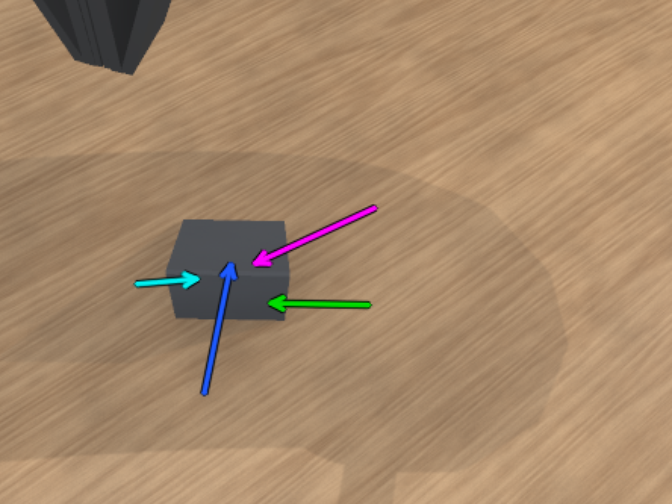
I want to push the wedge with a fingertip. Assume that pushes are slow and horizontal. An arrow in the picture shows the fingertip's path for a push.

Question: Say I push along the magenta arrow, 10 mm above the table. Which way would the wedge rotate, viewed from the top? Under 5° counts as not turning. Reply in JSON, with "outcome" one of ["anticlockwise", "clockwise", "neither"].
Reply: {"outcome": "neither"}
